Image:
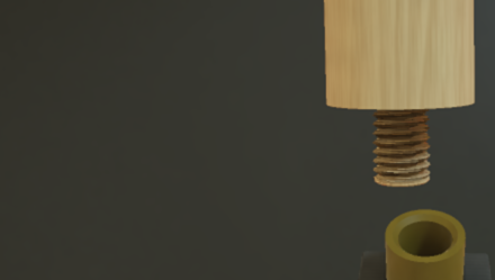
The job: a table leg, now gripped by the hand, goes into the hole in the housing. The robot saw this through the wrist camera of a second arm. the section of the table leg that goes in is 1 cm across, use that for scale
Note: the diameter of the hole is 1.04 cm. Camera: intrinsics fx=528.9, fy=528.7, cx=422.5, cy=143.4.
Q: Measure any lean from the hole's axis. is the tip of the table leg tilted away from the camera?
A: no

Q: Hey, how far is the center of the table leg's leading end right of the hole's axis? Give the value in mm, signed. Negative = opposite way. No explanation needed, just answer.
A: -4

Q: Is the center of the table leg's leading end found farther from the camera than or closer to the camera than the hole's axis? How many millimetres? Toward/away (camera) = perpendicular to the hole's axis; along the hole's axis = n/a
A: Closer, 1 mm

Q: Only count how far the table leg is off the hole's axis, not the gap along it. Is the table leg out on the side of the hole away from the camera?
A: No

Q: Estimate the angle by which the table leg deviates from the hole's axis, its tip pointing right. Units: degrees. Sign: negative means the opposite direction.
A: 1

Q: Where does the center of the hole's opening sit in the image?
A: [425, 234]

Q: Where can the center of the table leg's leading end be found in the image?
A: [402, 180]

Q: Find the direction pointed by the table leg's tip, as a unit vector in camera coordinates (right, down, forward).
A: [0.01, 0.99, 0.16]

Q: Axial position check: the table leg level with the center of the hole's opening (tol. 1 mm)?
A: No

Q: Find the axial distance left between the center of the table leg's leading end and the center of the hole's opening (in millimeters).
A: 13 mm

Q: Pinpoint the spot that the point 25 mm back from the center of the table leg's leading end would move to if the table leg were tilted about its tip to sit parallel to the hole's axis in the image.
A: [399, 43]

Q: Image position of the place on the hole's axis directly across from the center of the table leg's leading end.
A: [426, 176]

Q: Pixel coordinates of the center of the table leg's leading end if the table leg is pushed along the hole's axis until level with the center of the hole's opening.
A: [403, 238]
